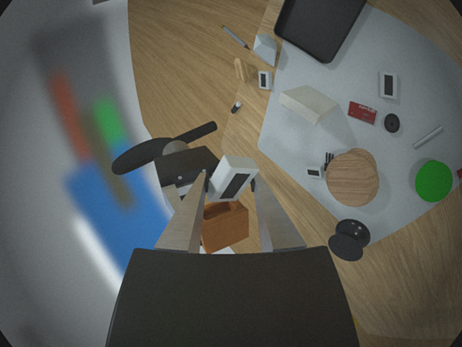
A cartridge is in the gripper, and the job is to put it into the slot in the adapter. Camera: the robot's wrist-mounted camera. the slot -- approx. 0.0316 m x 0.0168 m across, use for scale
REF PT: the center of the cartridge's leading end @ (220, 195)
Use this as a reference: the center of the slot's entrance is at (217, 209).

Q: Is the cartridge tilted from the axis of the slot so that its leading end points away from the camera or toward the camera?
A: Away
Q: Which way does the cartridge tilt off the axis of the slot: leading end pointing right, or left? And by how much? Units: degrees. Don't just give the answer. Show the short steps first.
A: Leading end at (220, 195)
30 mm back along its center line: (235, 172)
If it were straight, that would be at (217, 165)
The difference has a component of 16.6 px right
At about 1.19 px/mm, that's 16.6 / 1.19 = 13.9 mm
Its tail end leans asin(13.9 / 30) = 28° that way, so its leading end points left
Answer: Left, 28°
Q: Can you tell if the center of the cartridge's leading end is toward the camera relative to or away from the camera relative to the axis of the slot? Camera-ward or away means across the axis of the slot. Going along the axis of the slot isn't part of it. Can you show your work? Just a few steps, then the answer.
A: Leading end at (220, 195), slot at (217, 209)
Gap along the axis ≈ 11.2 mm
Pushed straight in, it lands at (222, 204)
Its miss has a component of 3.8 px away from the camera
Scale that way ≈ 0.64 px/mm
Offset = 3.8 / 0.64 = 5.9 mm
Answer: Away
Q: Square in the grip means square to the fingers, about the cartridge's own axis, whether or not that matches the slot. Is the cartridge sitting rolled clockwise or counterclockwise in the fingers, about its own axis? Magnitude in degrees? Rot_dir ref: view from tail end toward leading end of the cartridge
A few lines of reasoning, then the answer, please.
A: Across its leading end, its midline runs from (218, 189) to (223, 201)
Square in the fingers, that would run from (221, 189) to (220, 200)
So it's rolled about 24° counterclockwise
Answer: Counterclockwise, 24°
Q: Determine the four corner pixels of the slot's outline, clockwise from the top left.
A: (198, 210), (228, 199), (236, 208), (205, 220)
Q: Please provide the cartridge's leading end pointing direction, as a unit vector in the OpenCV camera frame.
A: [-0.44, 0.69, 0.58]
